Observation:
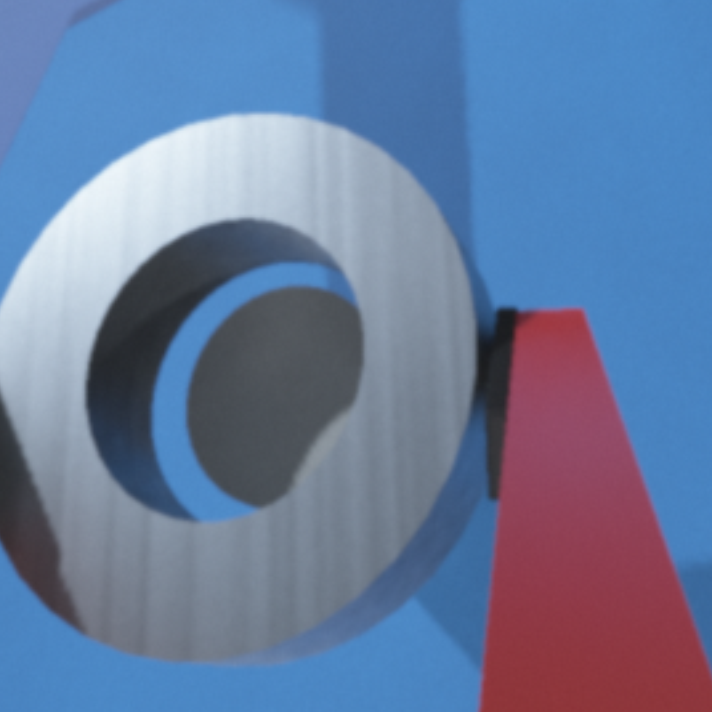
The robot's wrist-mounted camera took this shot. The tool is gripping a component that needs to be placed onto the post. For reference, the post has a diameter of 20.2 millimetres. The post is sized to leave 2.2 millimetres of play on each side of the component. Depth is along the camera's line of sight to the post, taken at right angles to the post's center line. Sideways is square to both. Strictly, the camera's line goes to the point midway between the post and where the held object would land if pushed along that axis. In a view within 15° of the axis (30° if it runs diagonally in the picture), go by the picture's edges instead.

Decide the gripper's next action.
It's lined up and straight, so push it straight on.
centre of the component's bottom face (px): (278, 394)
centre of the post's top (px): (286, 393)
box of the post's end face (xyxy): [186, 285, 387, 509]
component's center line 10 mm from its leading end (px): (246, 375)
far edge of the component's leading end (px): (98, 294)
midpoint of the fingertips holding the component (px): (256, 352)
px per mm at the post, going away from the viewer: 9.7
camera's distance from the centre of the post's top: 15.7 cm
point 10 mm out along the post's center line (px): (254, 375)
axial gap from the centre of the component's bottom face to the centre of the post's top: 2.1 mm
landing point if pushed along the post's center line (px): (284, 398)
